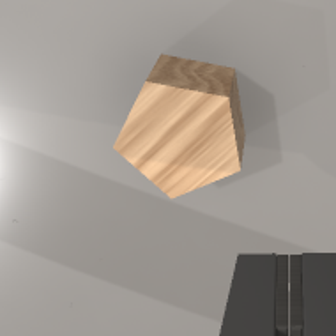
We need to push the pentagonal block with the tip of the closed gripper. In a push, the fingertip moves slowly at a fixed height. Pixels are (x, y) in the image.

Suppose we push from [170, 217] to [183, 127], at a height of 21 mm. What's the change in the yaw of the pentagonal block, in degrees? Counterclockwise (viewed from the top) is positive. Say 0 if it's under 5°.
0

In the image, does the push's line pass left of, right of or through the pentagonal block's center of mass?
Through it

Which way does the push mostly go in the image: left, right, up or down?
up
